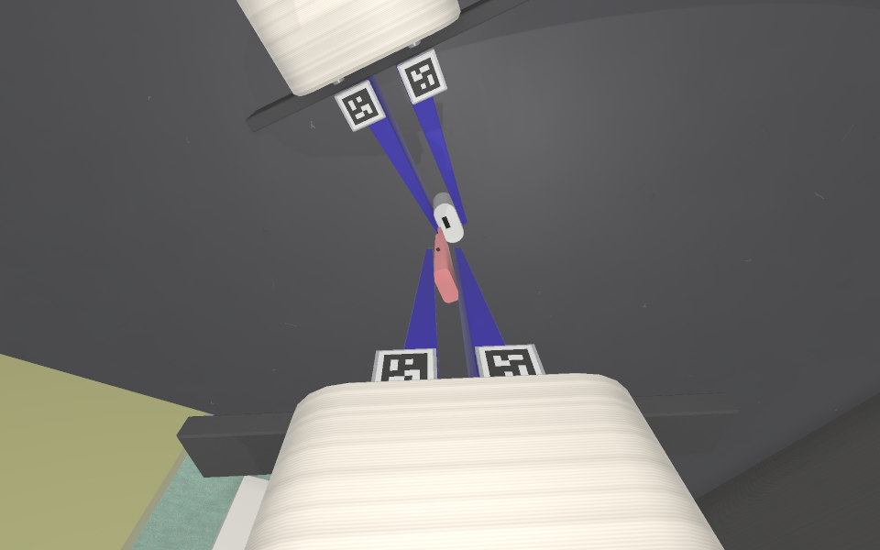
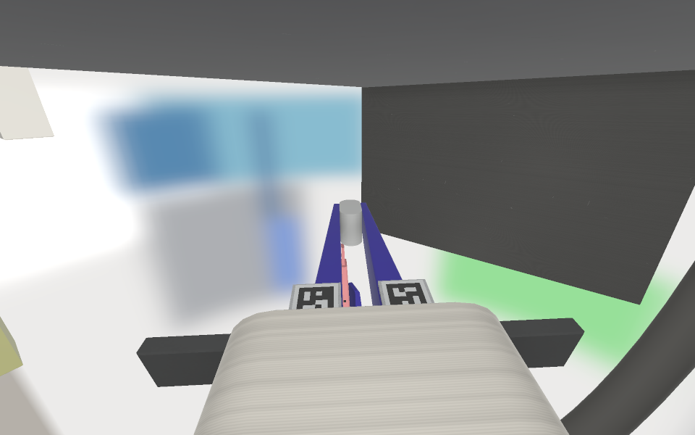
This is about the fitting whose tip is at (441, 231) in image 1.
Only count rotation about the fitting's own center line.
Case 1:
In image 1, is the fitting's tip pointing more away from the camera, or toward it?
Away
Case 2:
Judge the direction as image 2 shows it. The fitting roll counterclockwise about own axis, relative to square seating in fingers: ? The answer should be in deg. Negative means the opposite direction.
-20
